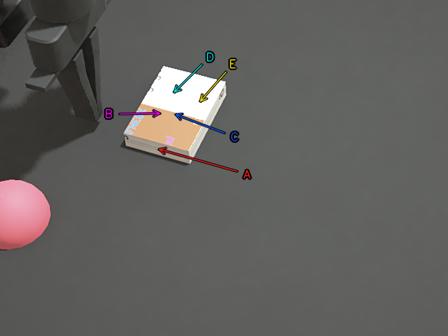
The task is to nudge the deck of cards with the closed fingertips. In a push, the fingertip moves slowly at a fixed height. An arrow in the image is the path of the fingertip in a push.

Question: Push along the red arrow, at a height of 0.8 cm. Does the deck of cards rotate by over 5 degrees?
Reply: Yes

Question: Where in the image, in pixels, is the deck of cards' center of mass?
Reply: (176, 113)

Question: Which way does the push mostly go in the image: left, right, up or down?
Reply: left

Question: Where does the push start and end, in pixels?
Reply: From (237, 171) to (159, 149)
